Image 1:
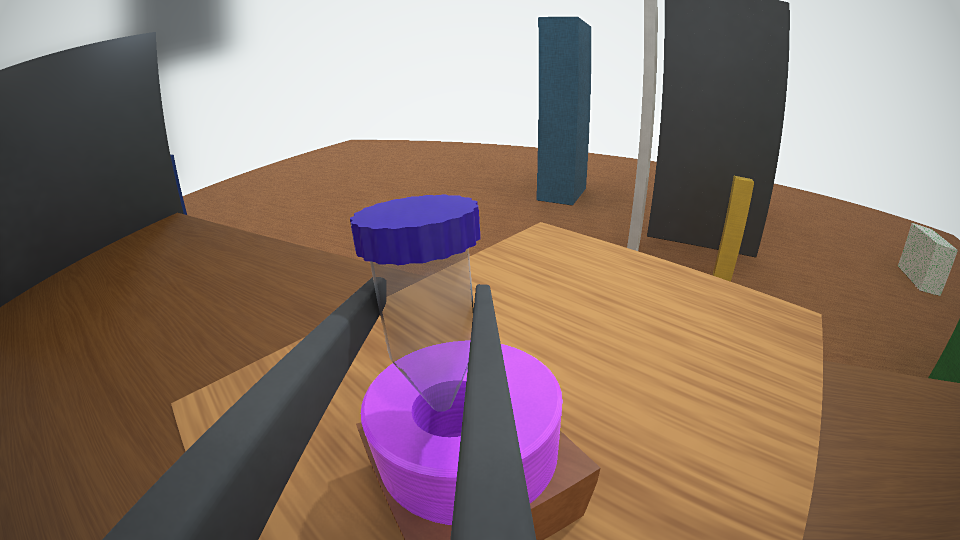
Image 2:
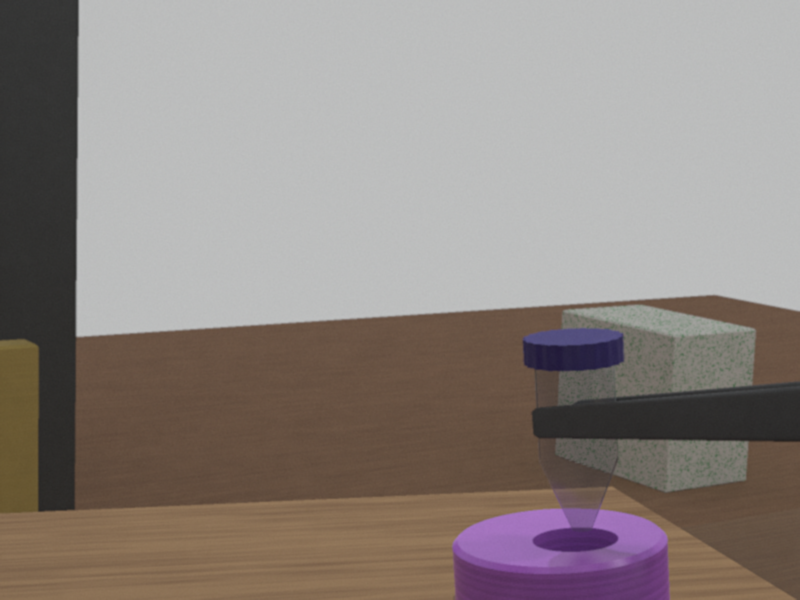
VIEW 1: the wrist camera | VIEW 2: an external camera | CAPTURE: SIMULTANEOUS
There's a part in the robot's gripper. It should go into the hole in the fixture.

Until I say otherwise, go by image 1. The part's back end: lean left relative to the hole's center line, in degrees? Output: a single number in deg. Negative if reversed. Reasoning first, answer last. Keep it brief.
Leading end at (441, 404)
50 mm back along its center line: (418, 250)
If it were straight, that would be at (418, 250)
The difference has a component of 0.0 px right
At about 4.08 px/mm, that's 0.0 / 4.08 = 0.0 mm
Its back end leans asin(0.0 / 50) = 0° that way
So: 0

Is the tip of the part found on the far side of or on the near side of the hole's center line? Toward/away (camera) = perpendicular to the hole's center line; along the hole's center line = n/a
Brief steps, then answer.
Image 1: leading end at (441, 404), hole at (453, 406)
Image 2: leading end at (582, 529), hole at (575, 539)
Let g be the gap along the axis, d the offset away from image 1's camera, and s the offset to the right in image 1
s ≈ -3.4 mm
In image 1 it looks 1.0 mm out along the axis: 0.74 g + 0.68 d + 0.01 s = 1.0
In image 2 it looks 2.2 mm across the axis (right is positive): -0.96 d + 0.26 s = 2.2
Solving: g = 4.3 mm, d = -3.2 mm
So: near side

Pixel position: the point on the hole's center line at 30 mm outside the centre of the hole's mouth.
(442, 327)

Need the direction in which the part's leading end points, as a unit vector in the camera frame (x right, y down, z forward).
[0.07, 0.93, 0.37]

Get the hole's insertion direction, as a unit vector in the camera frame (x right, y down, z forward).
[0.07, 0.93, 0.37]

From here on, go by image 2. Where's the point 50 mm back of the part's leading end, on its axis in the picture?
(574, 370)

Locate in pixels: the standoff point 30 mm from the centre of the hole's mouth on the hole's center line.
(570, 445)

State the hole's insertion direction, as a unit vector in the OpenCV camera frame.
[0.06, 0.99, 0.14]

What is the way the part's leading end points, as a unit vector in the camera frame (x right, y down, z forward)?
[0.06, 0.99, 0.14]

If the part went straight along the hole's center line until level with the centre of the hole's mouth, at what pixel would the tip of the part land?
(582, 542)

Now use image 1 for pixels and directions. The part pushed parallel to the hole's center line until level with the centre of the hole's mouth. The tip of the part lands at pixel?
(443, 415)
